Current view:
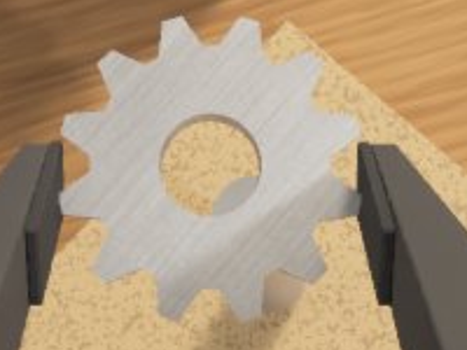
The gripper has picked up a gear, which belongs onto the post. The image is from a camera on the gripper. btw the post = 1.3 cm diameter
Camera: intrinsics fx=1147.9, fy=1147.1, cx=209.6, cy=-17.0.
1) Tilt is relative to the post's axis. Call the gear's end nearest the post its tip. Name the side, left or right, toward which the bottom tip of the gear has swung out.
left
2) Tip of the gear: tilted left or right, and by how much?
Left by 5.9°
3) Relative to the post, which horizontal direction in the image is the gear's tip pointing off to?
Left
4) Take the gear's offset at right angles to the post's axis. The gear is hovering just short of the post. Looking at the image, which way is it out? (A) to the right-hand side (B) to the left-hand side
B
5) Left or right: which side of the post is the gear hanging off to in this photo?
left
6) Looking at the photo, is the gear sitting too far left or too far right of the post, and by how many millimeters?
Too far left, 4.9 mm
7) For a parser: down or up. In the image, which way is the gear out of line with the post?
up
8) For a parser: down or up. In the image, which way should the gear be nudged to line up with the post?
down
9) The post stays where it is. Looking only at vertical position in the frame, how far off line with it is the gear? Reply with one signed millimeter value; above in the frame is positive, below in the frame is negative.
+3.2 mm
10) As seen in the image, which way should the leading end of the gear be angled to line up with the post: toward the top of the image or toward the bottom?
bottom
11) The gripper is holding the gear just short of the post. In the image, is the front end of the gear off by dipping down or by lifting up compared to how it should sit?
up
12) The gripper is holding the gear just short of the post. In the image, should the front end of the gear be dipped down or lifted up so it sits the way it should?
down
